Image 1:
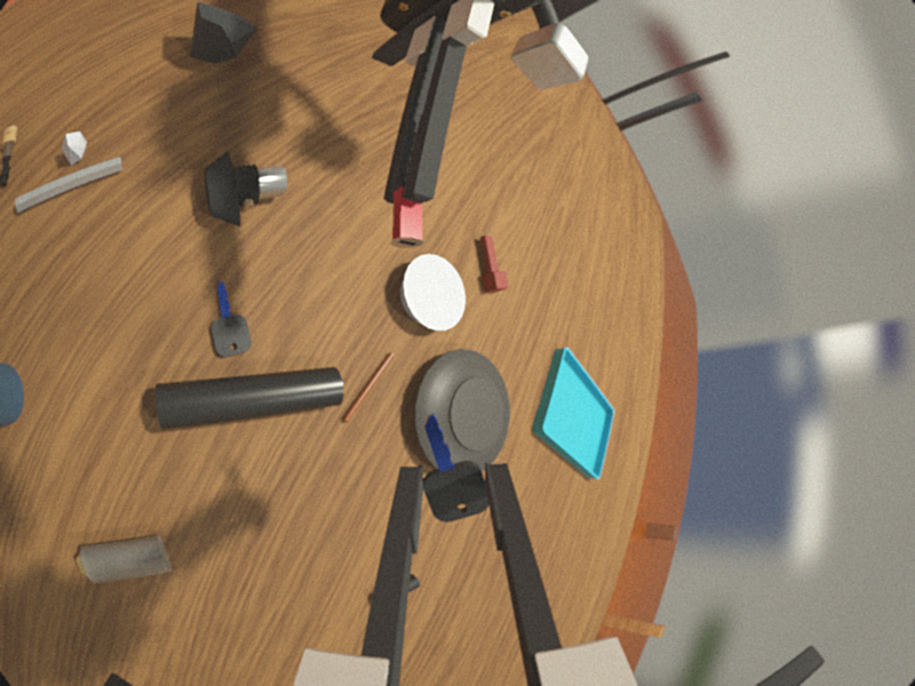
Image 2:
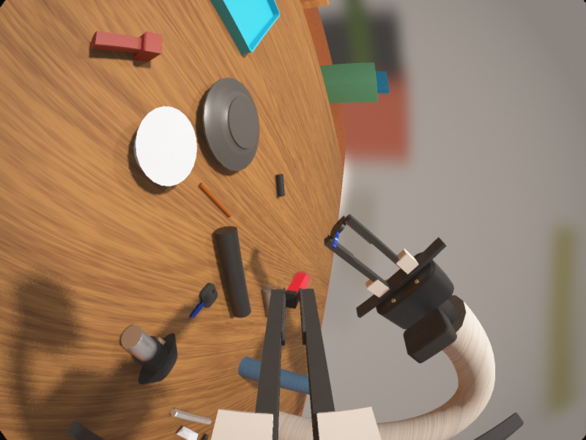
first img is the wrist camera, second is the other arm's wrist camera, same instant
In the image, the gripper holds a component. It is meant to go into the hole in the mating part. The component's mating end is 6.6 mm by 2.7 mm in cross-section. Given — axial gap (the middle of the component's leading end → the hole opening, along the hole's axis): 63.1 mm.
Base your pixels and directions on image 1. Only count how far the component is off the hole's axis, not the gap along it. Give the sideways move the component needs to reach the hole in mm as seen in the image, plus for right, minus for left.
-7 mm
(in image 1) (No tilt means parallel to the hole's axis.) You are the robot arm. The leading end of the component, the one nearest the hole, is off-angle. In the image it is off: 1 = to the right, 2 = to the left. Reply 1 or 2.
2
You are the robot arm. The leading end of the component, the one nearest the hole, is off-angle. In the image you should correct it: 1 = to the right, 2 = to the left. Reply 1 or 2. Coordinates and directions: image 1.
1
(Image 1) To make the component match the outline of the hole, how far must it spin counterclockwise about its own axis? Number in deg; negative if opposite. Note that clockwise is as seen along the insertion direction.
-37
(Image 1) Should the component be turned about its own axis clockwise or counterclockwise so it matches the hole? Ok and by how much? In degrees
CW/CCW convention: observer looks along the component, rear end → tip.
37 degrees clockwise
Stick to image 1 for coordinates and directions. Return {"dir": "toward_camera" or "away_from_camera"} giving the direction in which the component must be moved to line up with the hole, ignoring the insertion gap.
{"dir": "away_from_camera"}
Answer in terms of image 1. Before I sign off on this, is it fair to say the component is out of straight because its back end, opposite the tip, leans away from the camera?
Yes
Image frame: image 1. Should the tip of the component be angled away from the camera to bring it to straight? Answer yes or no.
yes
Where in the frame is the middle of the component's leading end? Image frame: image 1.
(431, 415)
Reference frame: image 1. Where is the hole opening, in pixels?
(407, 242)
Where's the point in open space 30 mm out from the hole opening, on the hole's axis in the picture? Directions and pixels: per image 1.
(407, 320)
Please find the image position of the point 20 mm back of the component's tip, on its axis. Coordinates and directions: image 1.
(447, 466)
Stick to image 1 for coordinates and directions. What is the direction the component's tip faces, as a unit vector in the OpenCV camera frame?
[-0.27, -0.95, -0.13]
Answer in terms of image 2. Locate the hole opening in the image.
(301, 279)
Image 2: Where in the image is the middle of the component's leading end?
(333, 247)
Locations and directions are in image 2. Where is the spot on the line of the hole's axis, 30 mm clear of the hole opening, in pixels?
(312, 261)
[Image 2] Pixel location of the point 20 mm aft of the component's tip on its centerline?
(336, 234)
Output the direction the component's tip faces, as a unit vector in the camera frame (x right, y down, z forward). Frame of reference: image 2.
[-0.29, 0.52, -0.81]
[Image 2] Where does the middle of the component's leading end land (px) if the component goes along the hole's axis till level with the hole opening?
(321, 282)
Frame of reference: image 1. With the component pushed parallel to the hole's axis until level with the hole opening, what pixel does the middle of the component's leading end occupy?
(427, 232)
